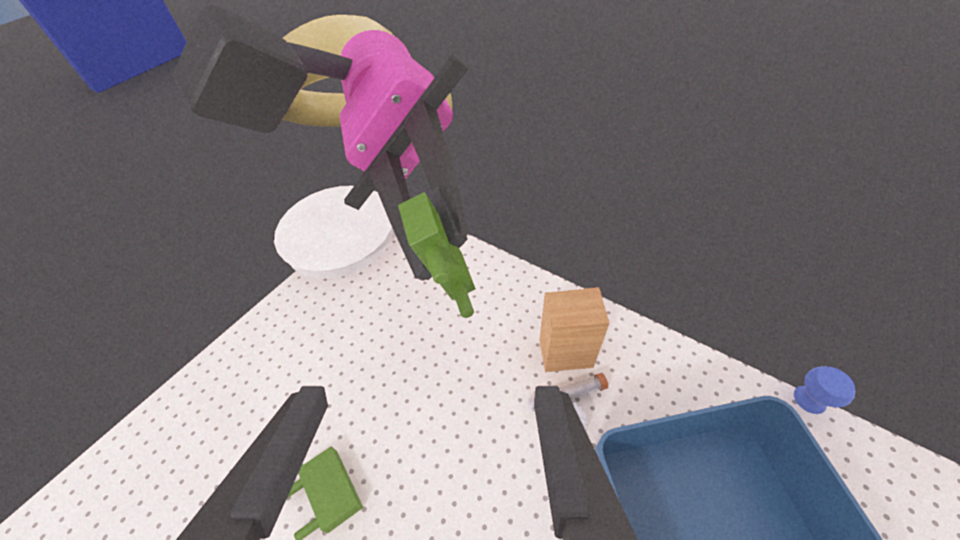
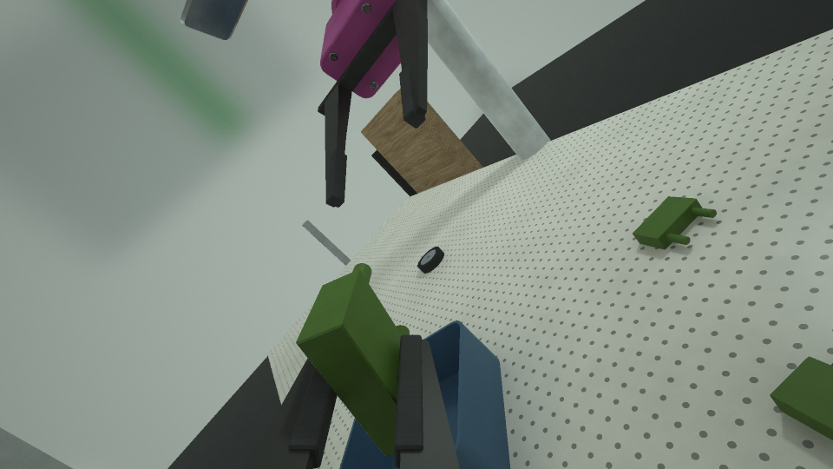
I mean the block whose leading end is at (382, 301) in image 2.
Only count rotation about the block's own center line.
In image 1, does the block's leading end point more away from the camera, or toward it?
Toward
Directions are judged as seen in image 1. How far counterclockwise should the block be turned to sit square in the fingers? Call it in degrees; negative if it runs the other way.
26
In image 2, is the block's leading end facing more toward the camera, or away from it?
Away
